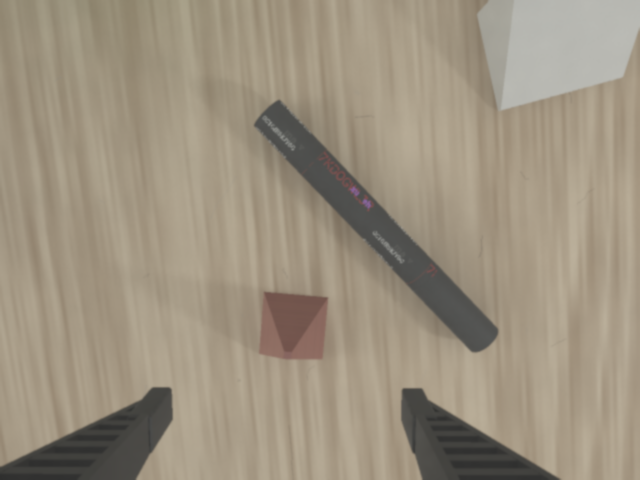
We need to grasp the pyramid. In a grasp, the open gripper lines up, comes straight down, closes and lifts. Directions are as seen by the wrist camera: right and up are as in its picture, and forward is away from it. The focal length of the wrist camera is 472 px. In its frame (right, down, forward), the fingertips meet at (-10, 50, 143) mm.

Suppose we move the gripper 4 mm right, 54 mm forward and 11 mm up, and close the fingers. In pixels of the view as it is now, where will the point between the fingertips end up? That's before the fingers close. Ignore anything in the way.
(305, 331)

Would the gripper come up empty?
No.
